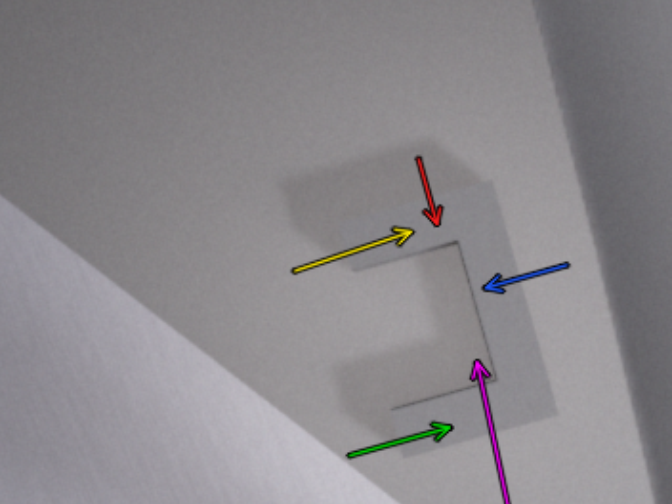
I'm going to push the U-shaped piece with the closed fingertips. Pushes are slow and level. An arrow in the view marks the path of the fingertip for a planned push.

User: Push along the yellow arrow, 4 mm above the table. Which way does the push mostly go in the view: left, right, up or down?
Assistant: right

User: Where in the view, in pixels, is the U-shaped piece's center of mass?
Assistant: (464, 314)

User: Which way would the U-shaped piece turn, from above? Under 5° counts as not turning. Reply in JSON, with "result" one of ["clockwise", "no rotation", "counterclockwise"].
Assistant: {"result": "clockwise"}
